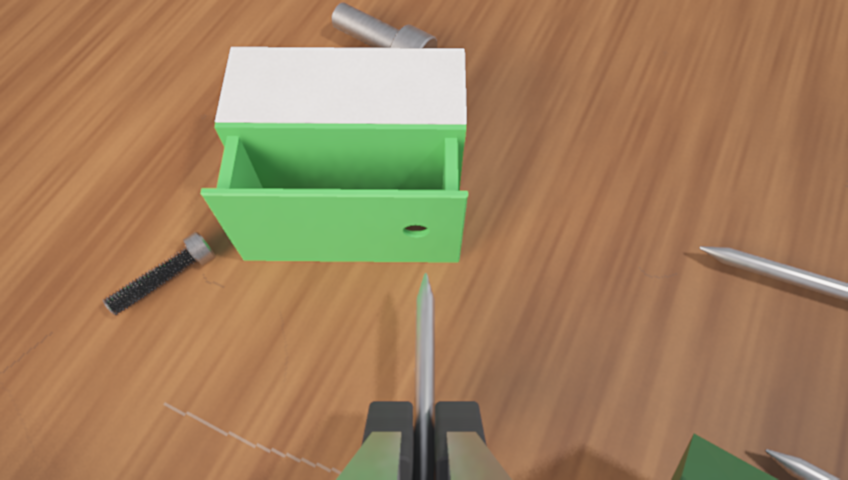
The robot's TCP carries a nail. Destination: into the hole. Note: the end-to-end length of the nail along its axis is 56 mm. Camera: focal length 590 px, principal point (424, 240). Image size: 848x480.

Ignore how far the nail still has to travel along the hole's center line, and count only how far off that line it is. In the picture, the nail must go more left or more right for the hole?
More left
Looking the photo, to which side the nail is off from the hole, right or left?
Right
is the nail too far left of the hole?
no
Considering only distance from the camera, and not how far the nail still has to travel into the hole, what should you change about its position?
Move it closer to the camera
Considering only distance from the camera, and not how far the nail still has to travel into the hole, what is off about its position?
It is too far from the camera
